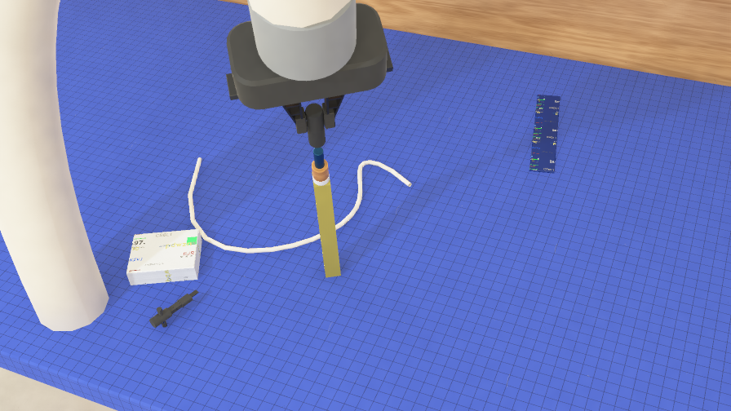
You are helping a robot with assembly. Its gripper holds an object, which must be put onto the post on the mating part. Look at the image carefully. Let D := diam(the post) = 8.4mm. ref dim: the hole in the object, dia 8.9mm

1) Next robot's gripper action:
It's lined up and straight, so slide it straight on.
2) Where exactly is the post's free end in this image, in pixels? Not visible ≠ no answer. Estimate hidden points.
[318, 150]
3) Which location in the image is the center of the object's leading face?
[317, 140]
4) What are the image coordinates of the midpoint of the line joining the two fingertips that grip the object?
[315, 125]
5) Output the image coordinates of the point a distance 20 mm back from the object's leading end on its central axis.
[315, 128]
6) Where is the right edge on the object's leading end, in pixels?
[325, 139]
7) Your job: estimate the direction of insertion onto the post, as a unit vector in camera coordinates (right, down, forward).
[0.00, 0.42, 0.91]
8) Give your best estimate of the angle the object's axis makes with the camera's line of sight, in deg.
30
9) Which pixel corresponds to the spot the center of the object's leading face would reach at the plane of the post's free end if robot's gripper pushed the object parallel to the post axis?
[318, 150]
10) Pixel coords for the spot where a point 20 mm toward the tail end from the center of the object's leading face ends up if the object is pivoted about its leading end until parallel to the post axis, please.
[315, 128]
